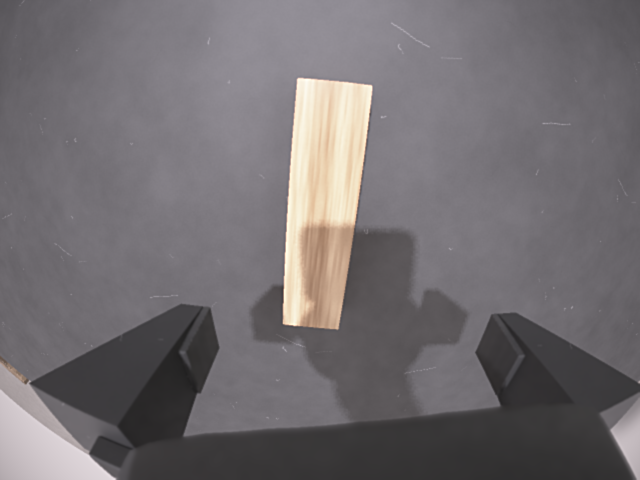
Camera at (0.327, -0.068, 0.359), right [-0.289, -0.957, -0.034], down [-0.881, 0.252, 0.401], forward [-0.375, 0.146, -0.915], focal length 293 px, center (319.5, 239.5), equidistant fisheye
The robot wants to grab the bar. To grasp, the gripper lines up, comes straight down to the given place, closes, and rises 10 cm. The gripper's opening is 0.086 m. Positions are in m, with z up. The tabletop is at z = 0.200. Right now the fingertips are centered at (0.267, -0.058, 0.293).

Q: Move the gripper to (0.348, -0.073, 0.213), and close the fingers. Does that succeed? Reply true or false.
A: true

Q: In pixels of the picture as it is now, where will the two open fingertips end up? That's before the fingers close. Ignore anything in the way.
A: (239, 78) and (415, 83)

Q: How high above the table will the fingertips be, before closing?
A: 0.013 m

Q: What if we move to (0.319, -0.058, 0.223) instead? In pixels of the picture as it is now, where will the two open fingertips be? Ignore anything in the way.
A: (225, 143) and (407, 148)

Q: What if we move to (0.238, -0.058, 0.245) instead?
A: (274, 309) and (444, 312)

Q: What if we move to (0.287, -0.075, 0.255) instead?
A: (264, 214) and (479, 224)
